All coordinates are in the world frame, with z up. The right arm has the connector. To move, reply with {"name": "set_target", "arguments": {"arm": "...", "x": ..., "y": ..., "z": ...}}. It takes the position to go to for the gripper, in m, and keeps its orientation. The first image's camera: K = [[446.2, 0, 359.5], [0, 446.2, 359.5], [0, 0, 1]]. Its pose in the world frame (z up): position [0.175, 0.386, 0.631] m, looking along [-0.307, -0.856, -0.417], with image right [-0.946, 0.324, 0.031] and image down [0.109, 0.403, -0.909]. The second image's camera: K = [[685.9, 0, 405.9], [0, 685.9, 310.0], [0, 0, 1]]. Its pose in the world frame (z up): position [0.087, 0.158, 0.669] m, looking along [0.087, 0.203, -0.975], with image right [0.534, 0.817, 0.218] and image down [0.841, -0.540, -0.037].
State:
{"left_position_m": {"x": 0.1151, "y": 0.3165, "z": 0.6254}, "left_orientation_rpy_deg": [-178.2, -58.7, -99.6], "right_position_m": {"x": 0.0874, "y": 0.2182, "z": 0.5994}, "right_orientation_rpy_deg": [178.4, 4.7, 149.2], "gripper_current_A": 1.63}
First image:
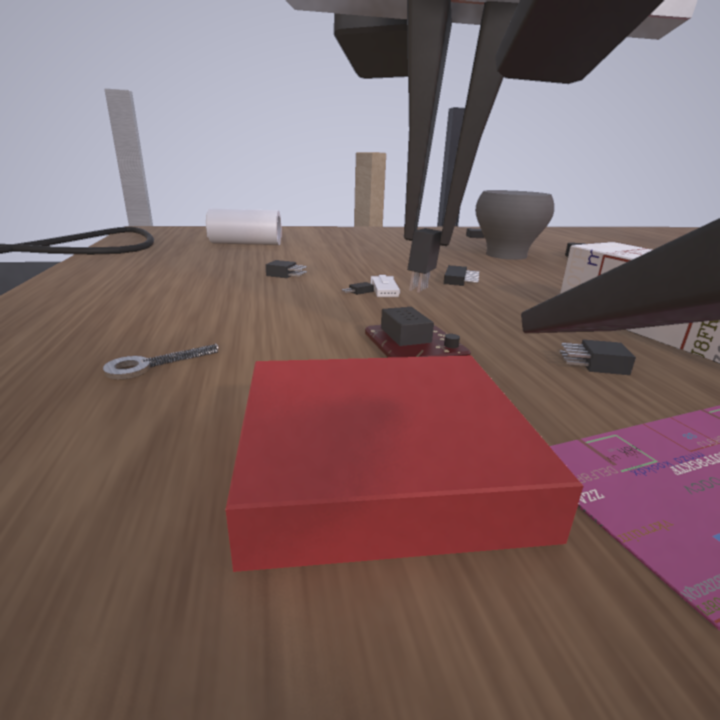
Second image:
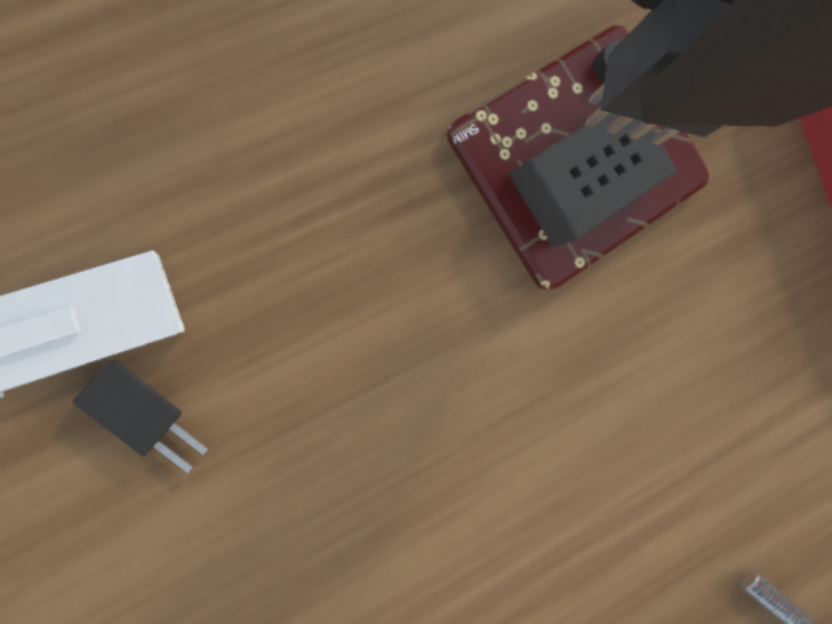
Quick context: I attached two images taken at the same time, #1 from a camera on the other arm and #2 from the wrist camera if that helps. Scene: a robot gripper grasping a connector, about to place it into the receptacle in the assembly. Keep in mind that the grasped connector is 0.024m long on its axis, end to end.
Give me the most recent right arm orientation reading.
[178.4, 4.7, 149.2]

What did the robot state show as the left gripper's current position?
{"x": 0.1151, "y": 0.3165, "z": 0.6254}
